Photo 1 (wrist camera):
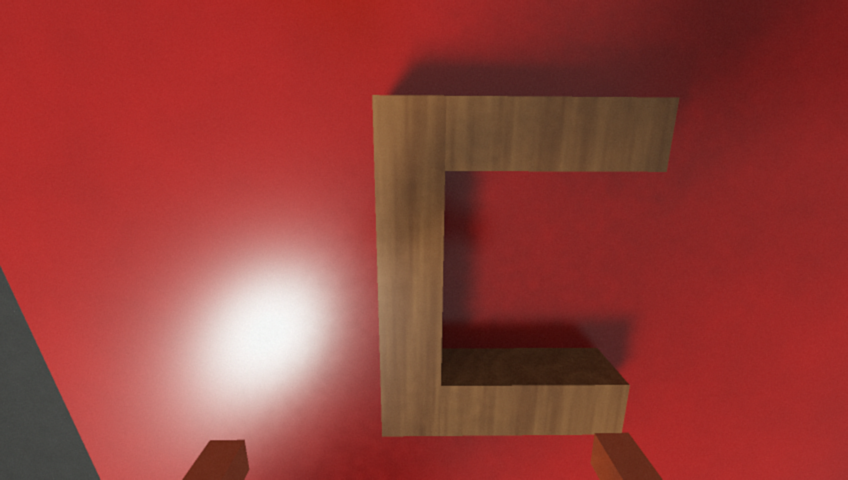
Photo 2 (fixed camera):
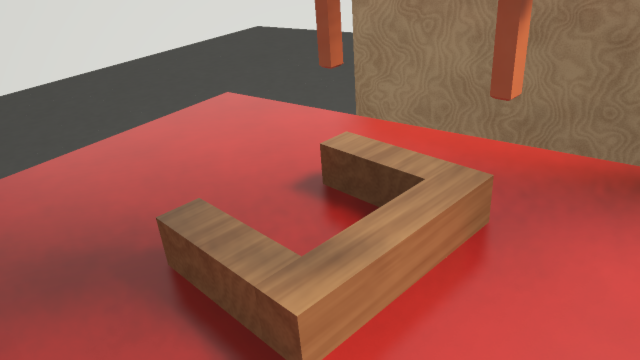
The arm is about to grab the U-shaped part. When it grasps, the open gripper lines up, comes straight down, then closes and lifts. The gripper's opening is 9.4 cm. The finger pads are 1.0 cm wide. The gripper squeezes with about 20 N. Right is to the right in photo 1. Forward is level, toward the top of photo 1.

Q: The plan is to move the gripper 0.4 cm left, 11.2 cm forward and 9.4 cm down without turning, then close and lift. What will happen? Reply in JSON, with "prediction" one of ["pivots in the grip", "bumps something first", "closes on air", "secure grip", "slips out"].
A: {"prediction": "closes on air"}

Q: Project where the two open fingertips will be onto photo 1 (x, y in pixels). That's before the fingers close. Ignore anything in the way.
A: (304, 72) and (514, 71)

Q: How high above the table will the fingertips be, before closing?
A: 1.3 cm

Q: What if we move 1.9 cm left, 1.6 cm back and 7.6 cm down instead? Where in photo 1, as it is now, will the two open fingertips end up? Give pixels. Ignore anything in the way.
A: (284, 351) and (478, 348)
